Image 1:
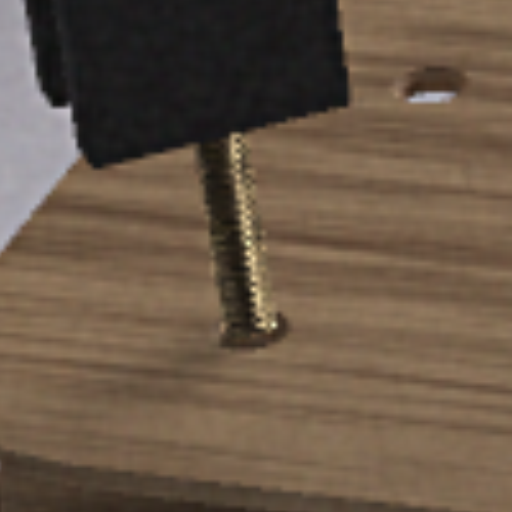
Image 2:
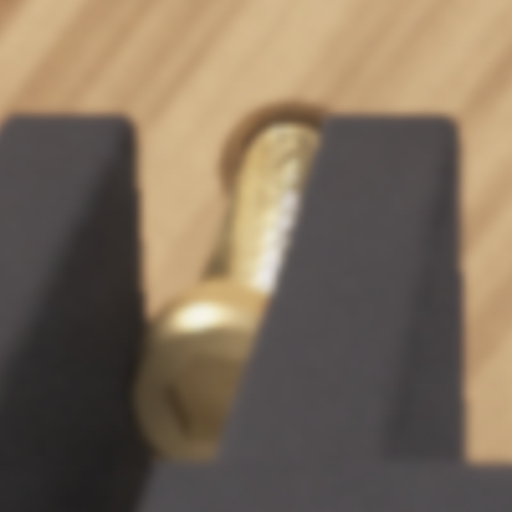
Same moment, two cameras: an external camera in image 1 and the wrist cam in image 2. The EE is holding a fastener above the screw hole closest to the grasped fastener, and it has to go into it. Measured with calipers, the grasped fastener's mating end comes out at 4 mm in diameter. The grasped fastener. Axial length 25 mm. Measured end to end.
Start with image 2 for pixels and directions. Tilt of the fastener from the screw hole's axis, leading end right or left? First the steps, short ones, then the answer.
Leading end at (293, 173)
20 mm back along its center line: (236, 345)
If it were straight, that would be at (258, 332)
The difference has a component of 18.7 px left
At about 29.37 px/mm, that's 18.7 / 29.37 = 0.6 mm
Its tail end leans asin(0.6 / 20) = 2° that way, so its leading end points right
Final answer: right

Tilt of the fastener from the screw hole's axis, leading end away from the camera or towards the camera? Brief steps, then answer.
If it were straight, the fastener would be seen about 16° from end-on
It's seen about 18° from end-on
Its tail end leans 18 - 16 = 2° away from the camera, so its leading end points towards the camera
Final answer: towards
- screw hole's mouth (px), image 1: (249, 329)
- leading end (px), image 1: (249, 327)
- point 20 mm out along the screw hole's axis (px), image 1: (220, 84)
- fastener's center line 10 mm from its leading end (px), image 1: (230, 204)
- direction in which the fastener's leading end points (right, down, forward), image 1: [0.13, 0.87, 0.47]
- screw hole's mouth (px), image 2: (292, 171)
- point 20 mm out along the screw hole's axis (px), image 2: (256, 330)
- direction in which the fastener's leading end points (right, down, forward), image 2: [0.00, -0.33, 0.94]
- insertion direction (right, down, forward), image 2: [-0.04, -0.31, 0.95]
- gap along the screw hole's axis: 0.2 mm
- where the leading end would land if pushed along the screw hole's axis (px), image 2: (293, 171)
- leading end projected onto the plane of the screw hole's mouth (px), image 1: (249, 329)
